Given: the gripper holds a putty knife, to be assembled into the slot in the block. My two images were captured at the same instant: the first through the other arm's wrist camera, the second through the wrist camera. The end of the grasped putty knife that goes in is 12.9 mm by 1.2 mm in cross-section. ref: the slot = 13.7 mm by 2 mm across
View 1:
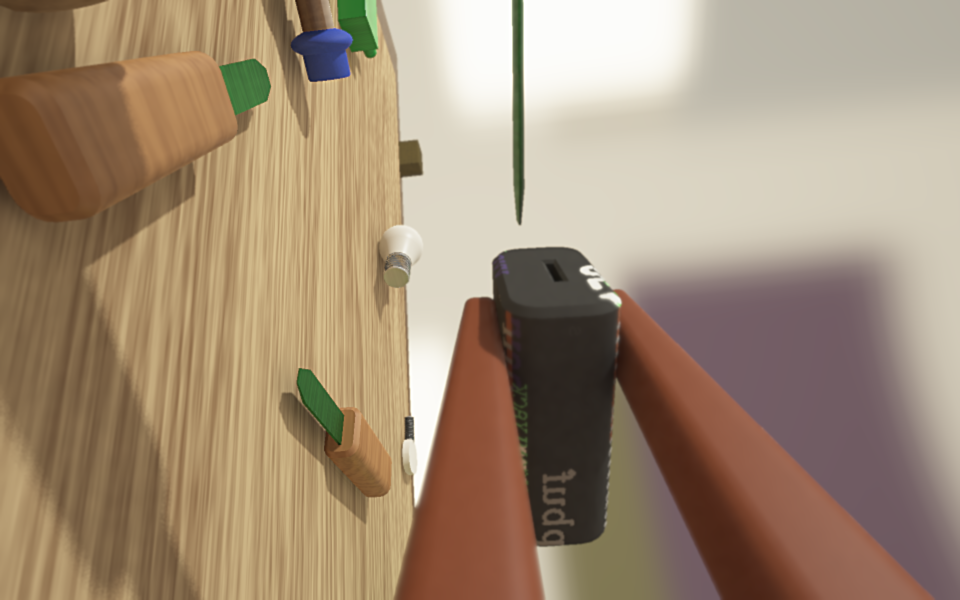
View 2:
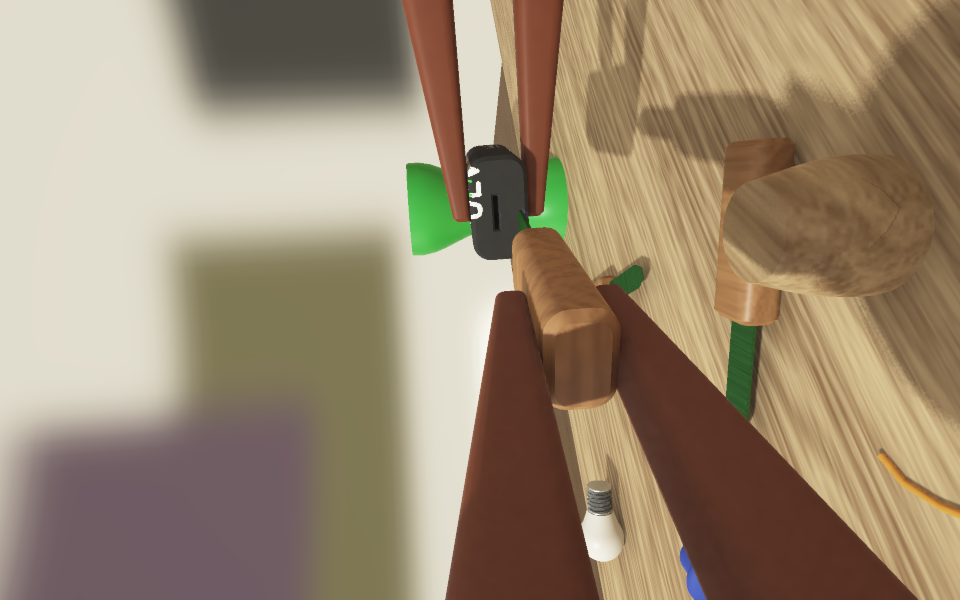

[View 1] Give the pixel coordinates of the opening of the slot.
(554, 269)

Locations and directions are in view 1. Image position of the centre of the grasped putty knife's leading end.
(518, 222)

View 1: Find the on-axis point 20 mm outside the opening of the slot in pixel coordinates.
(555, 178)

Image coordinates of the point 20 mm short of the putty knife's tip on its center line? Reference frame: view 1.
(518, 125)

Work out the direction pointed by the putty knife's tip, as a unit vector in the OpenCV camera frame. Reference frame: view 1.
[0.03, 0.94, 0.34]

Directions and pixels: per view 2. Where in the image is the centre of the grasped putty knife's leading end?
(518, 221)

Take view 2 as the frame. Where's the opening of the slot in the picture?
(496, 213)

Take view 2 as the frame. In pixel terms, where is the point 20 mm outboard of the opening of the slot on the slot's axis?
(500, 223)

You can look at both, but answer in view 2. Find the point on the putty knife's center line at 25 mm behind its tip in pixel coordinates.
(526, 240)

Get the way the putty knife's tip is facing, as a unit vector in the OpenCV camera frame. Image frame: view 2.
[-0.04, -0.39, 0.92]

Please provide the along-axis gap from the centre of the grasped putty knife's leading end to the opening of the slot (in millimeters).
10.6 mm

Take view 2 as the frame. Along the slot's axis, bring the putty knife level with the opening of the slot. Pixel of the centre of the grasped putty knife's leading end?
(515, 216)

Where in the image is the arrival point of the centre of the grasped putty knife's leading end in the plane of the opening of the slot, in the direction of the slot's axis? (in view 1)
(519, 269)

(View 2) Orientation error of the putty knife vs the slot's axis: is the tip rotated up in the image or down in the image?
up

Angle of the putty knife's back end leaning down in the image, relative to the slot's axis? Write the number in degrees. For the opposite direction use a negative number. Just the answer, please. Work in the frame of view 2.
+2.1

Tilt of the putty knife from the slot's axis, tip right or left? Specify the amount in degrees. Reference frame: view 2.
right, 0.4 degrees

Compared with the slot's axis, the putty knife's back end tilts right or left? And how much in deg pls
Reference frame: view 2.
left, 0.4 degrees

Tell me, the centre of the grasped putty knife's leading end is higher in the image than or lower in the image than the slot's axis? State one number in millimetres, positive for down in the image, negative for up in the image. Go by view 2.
+1.3
